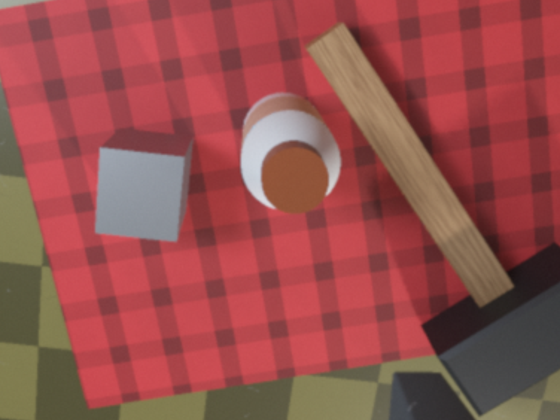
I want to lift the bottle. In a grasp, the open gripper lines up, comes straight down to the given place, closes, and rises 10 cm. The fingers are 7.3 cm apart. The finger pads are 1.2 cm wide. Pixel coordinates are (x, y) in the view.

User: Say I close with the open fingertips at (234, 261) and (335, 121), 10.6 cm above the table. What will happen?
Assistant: It's held firmly, and lifts cleanly.
